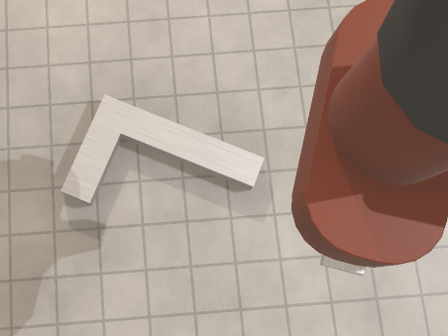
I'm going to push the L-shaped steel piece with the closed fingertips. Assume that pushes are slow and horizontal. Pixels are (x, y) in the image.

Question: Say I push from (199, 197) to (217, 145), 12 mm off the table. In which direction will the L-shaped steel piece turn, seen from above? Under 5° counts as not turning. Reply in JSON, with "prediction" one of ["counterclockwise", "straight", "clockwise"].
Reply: {"prediction": "counterclockwise"}
